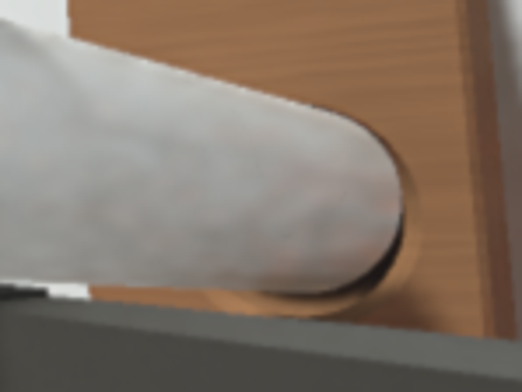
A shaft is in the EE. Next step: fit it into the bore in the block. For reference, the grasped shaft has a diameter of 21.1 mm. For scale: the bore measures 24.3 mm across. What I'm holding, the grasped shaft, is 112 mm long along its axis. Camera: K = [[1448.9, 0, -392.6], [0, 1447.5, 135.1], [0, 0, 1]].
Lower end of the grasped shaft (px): (301, 200)
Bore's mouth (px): (291, 218)
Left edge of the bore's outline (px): (187, 215)
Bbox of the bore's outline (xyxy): [187, 120, 403, 317]
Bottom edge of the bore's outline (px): (291, 317)
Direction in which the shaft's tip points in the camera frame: [0.70, 0.09, 0.71]
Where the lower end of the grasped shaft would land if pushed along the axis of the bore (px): (315, 197)
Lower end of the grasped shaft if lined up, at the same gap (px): (276, 223)
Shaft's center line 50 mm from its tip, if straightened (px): (204, 223)
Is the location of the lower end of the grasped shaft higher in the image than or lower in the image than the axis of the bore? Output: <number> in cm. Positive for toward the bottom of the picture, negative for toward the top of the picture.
-0.27
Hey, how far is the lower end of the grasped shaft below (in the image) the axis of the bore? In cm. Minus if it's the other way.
-0.27
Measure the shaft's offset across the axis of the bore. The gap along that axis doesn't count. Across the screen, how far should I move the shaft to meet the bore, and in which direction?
2.7 mm to the left
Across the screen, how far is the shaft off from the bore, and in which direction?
2.7 mm to the right
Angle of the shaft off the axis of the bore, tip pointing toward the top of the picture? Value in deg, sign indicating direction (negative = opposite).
-5
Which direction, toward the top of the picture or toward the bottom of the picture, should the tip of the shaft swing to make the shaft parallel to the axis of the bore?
Up
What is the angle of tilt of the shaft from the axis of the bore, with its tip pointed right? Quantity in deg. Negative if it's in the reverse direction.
11
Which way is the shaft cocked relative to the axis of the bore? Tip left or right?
Right
